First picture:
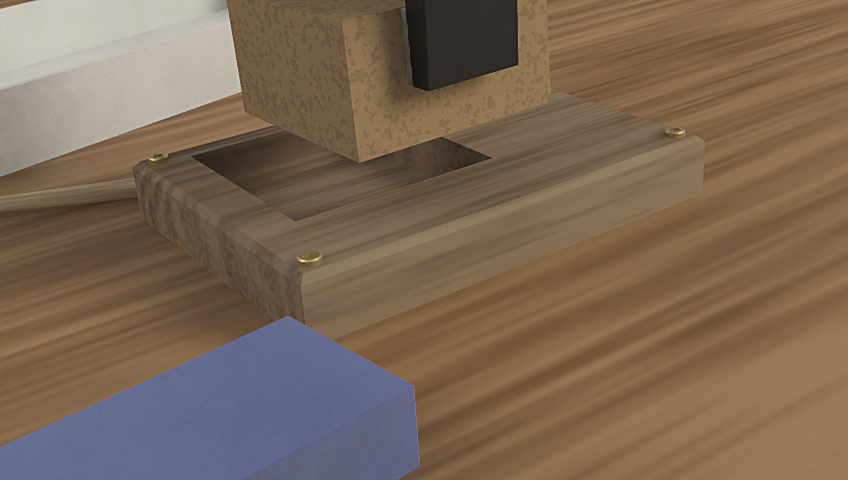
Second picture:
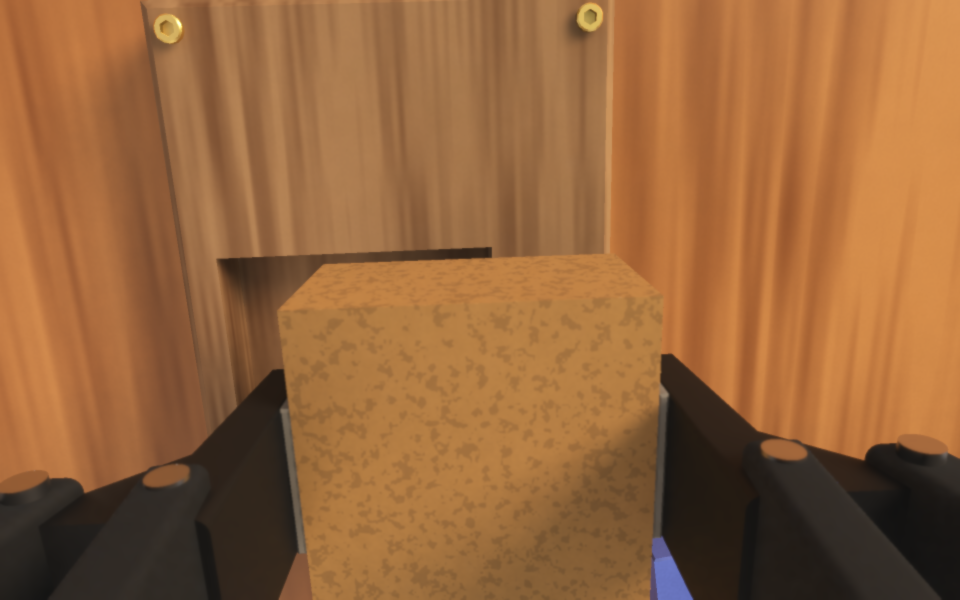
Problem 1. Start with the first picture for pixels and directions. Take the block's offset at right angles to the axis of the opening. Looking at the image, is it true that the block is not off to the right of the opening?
No

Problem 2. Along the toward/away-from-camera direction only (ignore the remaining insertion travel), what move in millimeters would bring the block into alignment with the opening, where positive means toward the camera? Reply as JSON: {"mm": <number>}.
{"mm": -18.0}

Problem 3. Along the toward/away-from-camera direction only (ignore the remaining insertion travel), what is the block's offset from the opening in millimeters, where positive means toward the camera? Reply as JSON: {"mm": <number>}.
{"mm": 18.0}

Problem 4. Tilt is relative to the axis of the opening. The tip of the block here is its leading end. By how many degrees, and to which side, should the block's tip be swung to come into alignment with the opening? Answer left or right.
2 degrees, left

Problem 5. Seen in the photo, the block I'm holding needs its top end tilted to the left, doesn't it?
No
